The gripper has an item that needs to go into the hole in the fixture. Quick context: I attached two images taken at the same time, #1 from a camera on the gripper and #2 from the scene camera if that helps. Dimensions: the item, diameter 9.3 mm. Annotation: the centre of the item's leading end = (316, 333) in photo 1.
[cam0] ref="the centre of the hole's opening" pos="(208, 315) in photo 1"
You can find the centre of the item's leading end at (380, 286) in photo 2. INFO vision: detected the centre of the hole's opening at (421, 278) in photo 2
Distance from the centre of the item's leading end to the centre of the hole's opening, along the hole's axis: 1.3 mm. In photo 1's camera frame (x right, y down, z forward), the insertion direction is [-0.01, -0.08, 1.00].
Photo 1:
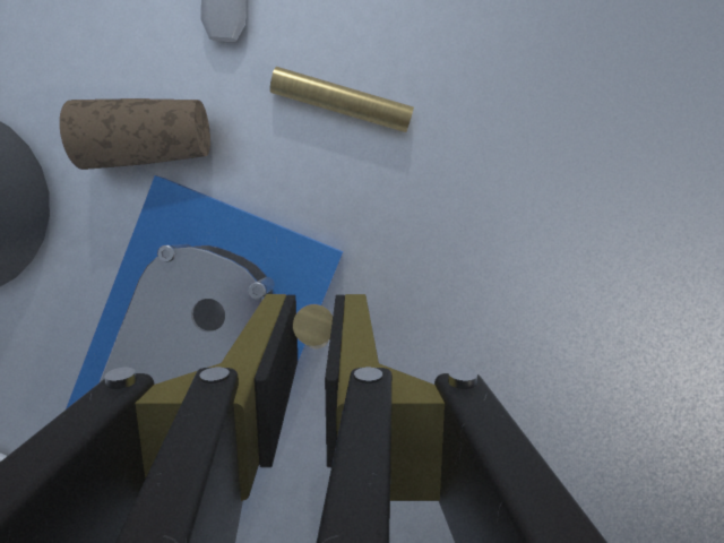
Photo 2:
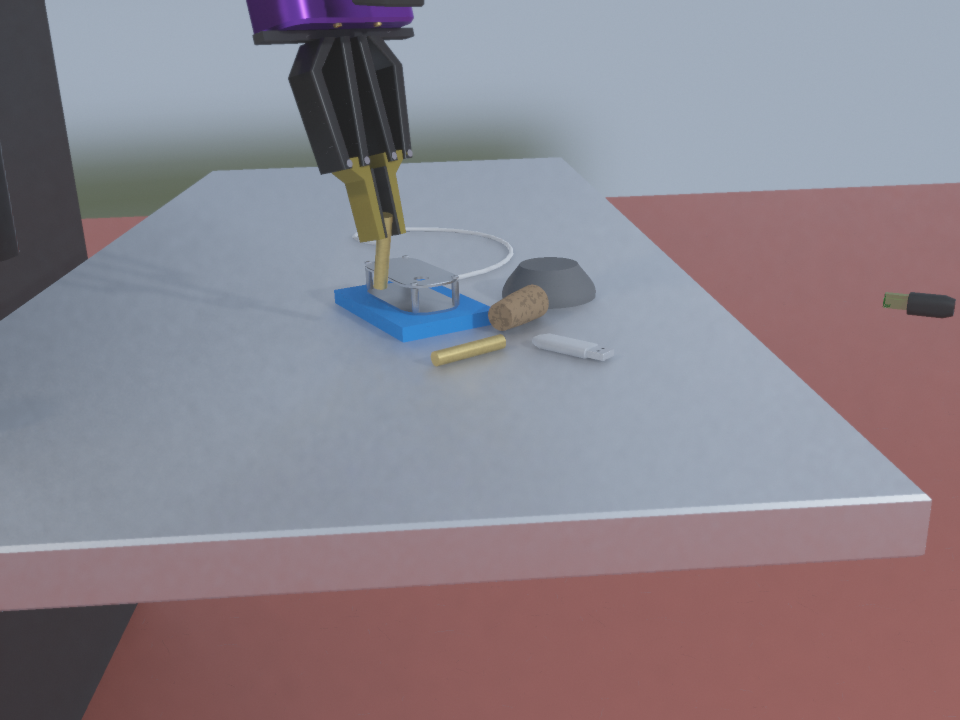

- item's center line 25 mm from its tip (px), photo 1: (315, 330)
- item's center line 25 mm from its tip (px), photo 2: (382, 251)
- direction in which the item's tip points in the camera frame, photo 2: [-0.12, 0.86, 0.50]
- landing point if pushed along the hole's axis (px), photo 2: (380, 288)
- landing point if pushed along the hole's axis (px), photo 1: (316, 333)

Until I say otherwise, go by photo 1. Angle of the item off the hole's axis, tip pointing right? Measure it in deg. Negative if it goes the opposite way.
-3.7

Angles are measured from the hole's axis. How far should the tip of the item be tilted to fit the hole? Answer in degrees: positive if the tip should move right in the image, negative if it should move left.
+3.7°

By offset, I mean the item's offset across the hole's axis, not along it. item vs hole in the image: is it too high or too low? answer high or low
low

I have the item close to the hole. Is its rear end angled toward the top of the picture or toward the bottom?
Top

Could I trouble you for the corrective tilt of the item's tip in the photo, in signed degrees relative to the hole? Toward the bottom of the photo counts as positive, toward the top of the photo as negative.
-13.4°

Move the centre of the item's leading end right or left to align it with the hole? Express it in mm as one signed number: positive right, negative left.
-34

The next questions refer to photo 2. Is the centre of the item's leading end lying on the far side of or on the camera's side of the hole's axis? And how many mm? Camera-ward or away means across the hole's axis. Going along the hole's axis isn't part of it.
21 mm to the camera's side
